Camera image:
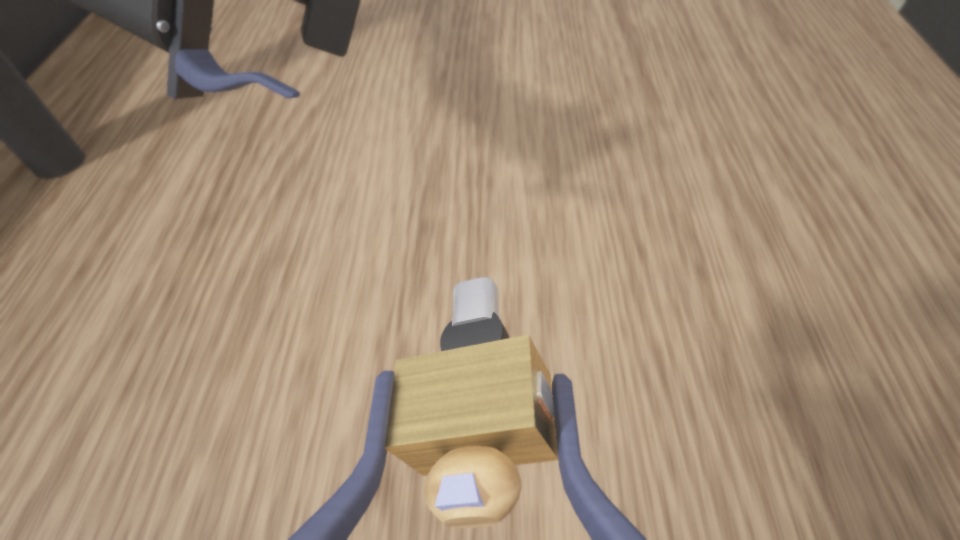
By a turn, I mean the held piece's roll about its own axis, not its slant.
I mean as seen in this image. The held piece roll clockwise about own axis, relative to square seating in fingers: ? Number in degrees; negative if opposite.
-22
